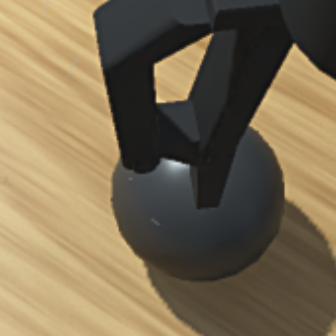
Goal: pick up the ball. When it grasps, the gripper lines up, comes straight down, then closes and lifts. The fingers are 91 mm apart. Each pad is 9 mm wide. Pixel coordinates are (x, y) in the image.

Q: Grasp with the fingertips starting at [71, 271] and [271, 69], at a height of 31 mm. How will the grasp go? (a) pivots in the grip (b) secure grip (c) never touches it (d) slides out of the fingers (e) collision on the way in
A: b
